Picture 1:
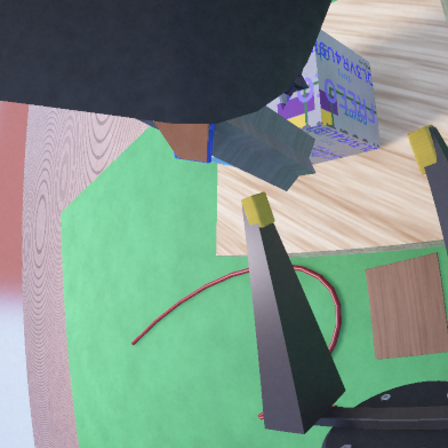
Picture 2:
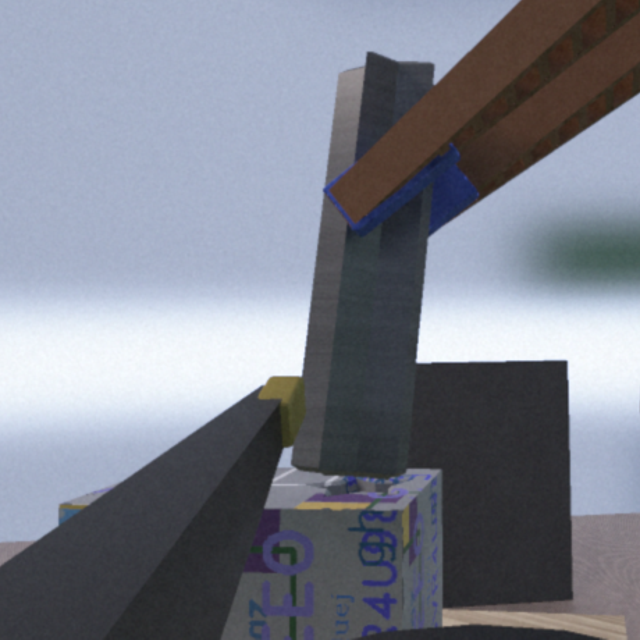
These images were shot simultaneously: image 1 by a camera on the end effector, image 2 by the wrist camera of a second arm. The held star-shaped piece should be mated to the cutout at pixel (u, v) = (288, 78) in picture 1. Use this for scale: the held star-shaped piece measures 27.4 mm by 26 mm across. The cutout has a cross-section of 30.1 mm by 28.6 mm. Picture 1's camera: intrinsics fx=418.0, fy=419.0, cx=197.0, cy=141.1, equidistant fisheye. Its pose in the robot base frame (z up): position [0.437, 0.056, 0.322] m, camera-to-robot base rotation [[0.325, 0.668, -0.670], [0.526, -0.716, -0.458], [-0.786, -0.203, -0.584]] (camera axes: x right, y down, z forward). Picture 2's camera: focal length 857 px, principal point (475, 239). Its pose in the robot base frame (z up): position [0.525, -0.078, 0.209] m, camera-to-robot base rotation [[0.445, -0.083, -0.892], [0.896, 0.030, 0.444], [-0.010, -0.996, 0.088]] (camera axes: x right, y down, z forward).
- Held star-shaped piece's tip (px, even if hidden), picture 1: (296, 162)
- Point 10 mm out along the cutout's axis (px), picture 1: (276, 73)
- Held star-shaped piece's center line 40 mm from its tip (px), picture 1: (239, 130)
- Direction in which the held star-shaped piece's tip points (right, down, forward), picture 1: [0.73, 0.36, 0.58]
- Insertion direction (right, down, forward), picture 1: [0.79, 0.20, 0.58]
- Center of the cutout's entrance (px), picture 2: (359, 485)
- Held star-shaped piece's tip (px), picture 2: (350, 475)
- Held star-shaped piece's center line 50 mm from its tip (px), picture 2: (373, 263)
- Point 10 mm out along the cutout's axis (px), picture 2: (359, 450)
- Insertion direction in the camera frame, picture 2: [0.01, 1.00, -0.09]
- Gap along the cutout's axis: 1.24 cm
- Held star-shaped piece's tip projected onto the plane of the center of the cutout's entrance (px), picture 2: (350, 530)
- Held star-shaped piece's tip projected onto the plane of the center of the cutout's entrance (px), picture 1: (312, 167)

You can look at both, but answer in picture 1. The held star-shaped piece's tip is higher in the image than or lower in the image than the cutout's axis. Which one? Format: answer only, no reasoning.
Lower

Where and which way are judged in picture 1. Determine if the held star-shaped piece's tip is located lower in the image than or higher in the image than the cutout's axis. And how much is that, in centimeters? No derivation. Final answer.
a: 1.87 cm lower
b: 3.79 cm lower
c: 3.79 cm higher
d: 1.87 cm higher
b

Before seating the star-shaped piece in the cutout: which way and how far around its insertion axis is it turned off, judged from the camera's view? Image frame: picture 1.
counterclockwise 4°

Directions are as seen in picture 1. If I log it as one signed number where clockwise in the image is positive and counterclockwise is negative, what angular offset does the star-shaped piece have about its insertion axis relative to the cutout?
-4°

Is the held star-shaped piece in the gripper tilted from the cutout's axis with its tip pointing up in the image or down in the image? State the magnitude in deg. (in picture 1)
Down, 10°

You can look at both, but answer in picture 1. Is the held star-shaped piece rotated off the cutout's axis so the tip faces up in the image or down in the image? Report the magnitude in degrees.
Down, 10°

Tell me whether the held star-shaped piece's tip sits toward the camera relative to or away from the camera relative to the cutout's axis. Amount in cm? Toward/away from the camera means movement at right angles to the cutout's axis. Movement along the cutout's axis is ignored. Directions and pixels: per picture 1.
Toward, 3.70 cm

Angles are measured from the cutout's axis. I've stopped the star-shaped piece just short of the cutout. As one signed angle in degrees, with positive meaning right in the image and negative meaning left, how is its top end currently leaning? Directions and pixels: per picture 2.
6°

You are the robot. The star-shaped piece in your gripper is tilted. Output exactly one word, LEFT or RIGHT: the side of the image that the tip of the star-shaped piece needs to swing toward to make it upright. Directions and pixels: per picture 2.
RIGHT

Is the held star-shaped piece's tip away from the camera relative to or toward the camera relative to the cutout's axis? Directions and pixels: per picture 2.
Toward

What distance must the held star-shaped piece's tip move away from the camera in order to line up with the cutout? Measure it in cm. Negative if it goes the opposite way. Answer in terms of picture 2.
5.29
